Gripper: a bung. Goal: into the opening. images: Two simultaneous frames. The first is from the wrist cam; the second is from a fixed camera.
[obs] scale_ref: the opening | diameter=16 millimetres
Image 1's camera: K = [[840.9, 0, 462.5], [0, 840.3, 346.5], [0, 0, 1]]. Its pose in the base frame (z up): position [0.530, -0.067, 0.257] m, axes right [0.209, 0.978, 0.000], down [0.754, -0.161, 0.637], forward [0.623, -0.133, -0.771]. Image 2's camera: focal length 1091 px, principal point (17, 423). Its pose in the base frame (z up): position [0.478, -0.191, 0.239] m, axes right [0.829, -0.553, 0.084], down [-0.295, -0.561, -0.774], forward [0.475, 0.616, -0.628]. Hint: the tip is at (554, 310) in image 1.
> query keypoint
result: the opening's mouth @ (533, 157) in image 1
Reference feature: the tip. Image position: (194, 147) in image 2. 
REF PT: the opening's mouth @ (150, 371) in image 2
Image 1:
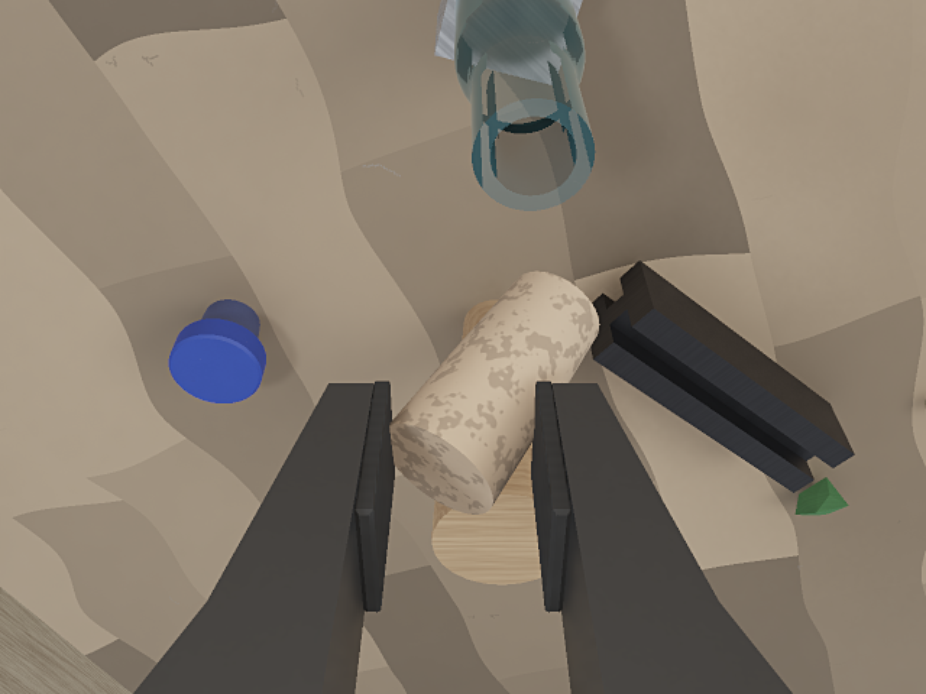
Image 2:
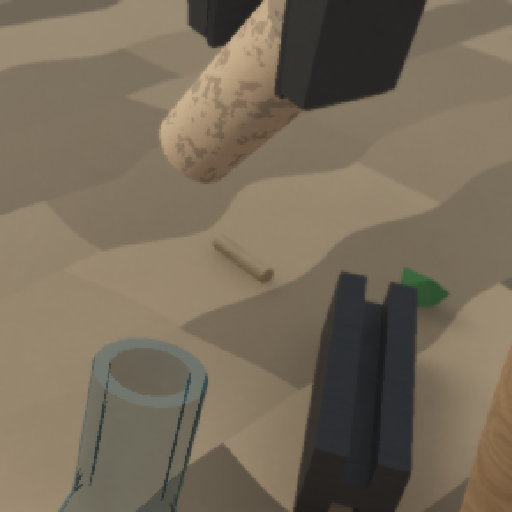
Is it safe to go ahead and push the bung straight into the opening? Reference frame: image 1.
No. Swing the bung's rear end 33.5° right and 5.1° closer to the camera, pivoting on its tip. Then push it straight in.
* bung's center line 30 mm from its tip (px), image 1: (439, 466)
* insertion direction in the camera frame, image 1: [0.00, -0.64, 0.77]
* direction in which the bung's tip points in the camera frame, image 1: [0.53, -0.66, 0.53]
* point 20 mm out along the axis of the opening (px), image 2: (167, 283)
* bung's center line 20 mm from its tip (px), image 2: (268, 73)
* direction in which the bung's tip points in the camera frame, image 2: [-0.42, 0.35, 0.84]
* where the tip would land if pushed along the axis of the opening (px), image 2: (150, 371)
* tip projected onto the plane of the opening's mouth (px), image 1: (533, 157)
